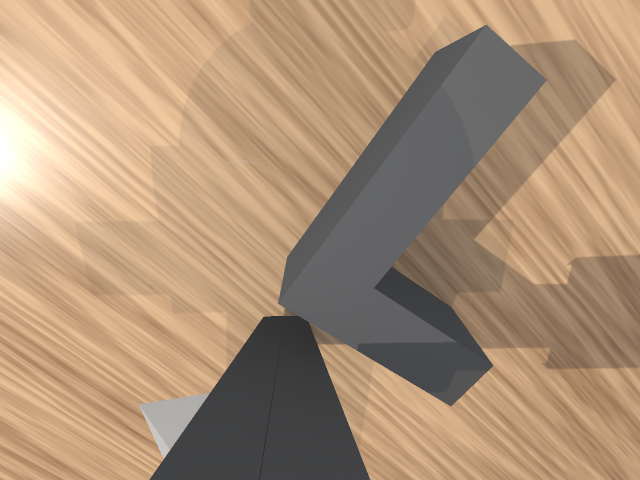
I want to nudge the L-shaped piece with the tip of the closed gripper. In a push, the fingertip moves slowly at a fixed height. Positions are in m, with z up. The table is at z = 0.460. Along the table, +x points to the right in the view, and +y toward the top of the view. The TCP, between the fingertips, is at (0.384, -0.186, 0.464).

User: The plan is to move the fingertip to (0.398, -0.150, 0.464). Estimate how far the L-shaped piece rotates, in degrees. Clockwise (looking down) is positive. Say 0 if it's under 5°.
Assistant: 15
